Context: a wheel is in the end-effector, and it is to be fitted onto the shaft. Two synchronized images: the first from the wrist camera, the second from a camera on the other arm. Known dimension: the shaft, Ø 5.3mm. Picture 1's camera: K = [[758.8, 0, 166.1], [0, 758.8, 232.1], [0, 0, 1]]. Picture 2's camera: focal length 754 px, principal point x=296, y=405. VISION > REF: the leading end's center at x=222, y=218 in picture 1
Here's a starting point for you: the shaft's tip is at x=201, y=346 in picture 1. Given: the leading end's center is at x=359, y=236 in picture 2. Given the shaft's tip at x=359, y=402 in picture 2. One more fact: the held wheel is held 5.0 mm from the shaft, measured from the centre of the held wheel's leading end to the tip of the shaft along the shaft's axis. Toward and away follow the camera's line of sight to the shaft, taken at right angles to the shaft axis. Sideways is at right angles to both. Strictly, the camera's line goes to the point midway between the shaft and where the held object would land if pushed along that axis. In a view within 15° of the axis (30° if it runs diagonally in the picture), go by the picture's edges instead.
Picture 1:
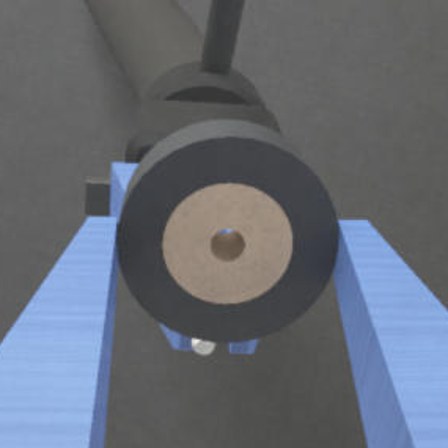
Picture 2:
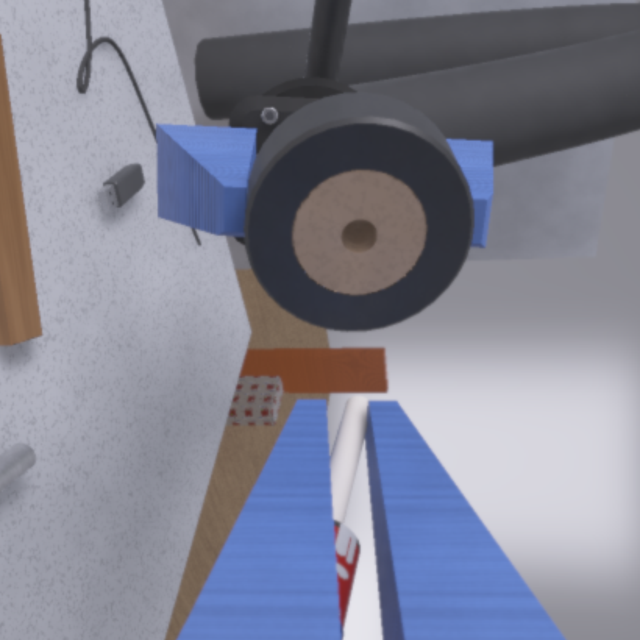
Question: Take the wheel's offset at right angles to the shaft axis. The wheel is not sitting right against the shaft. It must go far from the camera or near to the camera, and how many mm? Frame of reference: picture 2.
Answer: Far from the camera, by 32.2 mm.
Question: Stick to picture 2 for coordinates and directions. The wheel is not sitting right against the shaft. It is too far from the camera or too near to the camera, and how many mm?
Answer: Too near to the camera, by 32.2 mm.
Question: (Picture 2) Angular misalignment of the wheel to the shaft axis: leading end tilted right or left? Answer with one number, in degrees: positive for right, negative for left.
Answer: 14
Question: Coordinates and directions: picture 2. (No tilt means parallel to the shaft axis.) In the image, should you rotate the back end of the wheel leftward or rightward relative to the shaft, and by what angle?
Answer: Rightward, 14°
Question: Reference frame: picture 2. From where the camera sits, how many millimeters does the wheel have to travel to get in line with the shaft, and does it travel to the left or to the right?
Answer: 9.6 mm, to the right
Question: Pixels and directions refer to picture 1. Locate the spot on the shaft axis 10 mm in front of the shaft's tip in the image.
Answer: x=192, y=368
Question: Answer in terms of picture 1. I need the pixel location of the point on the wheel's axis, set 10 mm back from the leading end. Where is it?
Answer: x=226, y=236
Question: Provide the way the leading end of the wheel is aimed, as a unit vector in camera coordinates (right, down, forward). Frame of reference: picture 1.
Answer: [0.01, -0.36, 0.93]
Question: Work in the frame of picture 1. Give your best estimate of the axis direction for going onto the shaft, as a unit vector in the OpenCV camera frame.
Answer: [0.25, -0.34, 0.91]
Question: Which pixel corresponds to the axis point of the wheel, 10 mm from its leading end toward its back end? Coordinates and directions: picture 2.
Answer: x=355, y=213
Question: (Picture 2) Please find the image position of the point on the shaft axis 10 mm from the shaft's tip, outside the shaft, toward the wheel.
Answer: x=367, y=375
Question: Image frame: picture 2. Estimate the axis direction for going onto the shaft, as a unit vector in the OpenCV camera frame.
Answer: [-0.23, 0.59, -0.77]
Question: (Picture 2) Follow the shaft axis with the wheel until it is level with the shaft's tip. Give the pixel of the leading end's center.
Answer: x=354, y=248
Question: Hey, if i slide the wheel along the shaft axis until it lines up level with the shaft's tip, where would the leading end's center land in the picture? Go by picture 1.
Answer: x=227, y=210
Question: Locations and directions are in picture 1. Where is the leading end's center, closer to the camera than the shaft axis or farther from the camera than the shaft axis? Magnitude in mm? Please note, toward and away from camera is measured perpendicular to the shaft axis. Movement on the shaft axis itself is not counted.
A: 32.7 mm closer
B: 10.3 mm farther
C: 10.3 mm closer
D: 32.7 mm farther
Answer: A
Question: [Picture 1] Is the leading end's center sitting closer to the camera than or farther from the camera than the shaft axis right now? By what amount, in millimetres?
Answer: 32.7 mm closer
